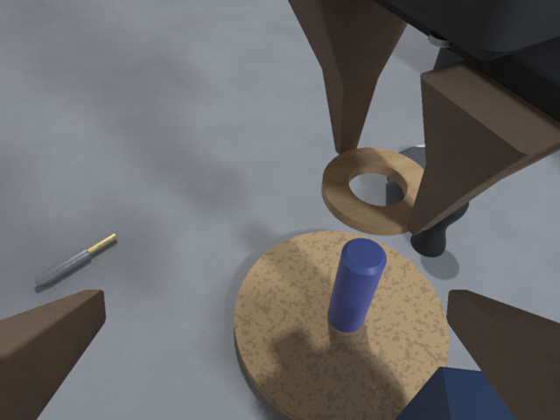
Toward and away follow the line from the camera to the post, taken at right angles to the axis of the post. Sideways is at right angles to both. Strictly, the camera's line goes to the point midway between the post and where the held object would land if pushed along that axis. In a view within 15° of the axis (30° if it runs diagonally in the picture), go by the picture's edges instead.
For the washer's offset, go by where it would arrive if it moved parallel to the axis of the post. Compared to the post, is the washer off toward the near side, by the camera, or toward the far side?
Toward the far side, 3.4 mm.
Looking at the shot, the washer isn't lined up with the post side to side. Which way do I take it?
Right
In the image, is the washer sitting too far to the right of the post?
No
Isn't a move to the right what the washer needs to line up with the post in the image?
Yes
